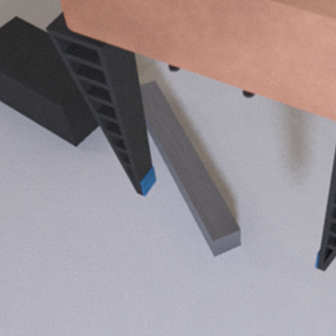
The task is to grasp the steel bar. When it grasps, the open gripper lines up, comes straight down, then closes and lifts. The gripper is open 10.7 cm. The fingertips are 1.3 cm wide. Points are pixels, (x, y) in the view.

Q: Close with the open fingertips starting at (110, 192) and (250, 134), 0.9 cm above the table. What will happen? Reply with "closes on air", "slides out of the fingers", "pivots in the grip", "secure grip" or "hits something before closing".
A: secure grip
